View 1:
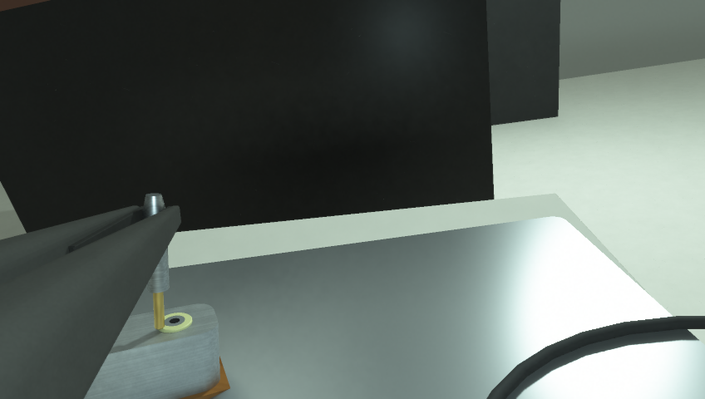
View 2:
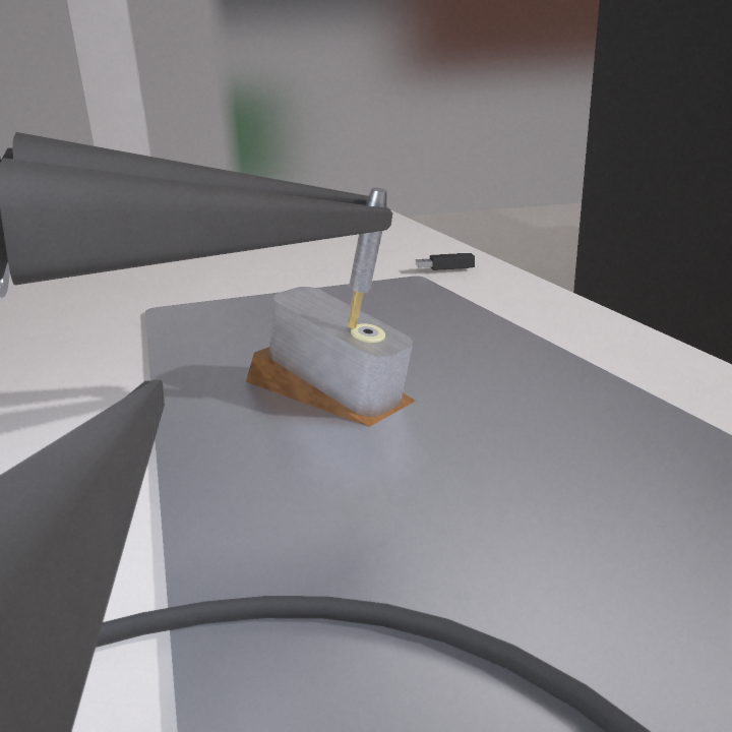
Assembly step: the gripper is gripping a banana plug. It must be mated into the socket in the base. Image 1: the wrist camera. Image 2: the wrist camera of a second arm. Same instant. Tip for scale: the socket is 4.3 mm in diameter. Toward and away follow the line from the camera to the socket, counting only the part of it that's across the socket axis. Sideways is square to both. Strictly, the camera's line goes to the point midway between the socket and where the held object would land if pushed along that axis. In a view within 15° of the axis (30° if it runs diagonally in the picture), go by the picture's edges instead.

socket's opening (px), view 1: (174, 320)
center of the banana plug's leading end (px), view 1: (159, 327)
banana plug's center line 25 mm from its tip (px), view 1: (157, 272)
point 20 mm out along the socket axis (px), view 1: (171, 279)
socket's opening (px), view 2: (368, 331)
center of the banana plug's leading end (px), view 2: (351, 327)
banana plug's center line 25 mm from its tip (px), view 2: (362, 271)
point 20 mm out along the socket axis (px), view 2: (375, 287)
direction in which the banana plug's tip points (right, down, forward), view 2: [-0.19, 0.85, 0.50]
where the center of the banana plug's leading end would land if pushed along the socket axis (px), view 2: (351, 327)
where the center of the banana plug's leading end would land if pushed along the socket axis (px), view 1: (159, 328)
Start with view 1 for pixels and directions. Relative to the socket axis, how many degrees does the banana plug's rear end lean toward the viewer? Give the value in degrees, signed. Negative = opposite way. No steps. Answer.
-2
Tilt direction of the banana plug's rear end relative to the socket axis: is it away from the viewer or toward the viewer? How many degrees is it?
2 degrees away
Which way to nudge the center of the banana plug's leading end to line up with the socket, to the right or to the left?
right
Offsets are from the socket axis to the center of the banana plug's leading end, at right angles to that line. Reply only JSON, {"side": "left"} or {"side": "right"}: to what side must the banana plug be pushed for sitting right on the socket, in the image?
{"side": "right"}
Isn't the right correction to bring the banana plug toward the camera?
No
